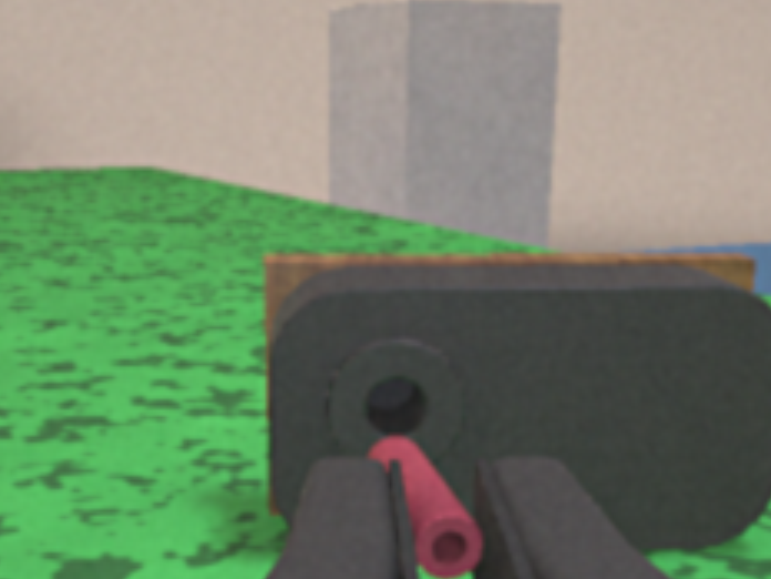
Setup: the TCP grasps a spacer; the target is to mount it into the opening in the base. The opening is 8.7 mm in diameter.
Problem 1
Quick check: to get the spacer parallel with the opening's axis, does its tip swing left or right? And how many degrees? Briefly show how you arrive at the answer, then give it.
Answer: Tip at [394, 465]
30 mm back along its center line: [449, 547]
If it were straight, that would be at [420, 551]
The difference has a component of 28.5 px right
At about 9.75 px/mm, that's 28.5 / 9.75 = 2.9 mm
Its rear end leans asin(2.9 / 30) = 6° that way, so its tip points left
Answer: Right, 6°
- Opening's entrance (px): [396, 409]
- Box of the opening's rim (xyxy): [366, 380, 426, 438]
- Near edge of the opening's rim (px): [387, 381]
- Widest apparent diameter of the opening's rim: 60 px
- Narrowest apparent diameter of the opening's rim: 57 px
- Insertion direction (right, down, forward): [-0.04, -0.32, 0.95]
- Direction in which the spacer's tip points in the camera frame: [-0.14, -0.31, 0.94]
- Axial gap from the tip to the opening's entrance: 24.3 mm
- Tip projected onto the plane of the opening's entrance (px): [379, 415]
